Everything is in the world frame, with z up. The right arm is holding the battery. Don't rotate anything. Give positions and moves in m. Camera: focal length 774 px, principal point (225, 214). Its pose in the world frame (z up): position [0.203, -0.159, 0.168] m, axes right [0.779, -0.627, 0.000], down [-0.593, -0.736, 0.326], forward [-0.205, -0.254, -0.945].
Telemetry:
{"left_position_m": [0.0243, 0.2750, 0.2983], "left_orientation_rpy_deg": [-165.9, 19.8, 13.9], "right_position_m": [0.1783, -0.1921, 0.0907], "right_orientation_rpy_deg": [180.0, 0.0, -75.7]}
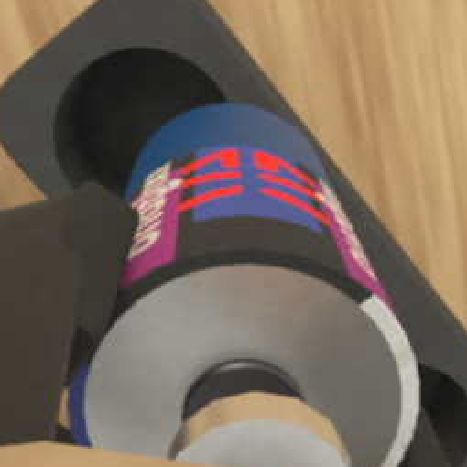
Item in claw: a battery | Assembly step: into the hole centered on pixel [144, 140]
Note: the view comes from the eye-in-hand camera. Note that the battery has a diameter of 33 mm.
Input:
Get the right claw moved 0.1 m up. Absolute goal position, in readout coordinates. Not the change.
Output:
[0.1783, -0.1921, 0.1907]
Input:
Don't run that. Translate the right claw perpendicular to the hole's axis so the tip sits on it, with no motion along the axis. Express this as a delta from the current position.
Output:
[-0.0080, 0.0145, 0.0000]
